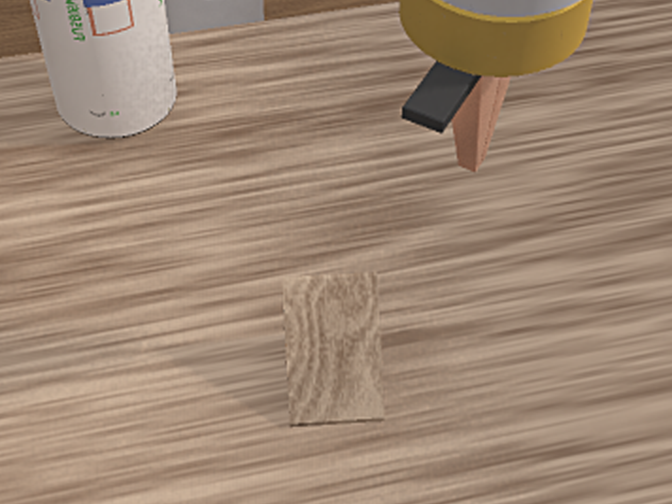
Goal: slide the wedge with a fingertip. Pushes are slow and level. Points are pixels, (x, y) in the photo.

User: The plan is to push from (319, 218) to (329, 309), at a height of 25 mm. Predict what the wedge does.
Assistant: It slides along with almost no turn.
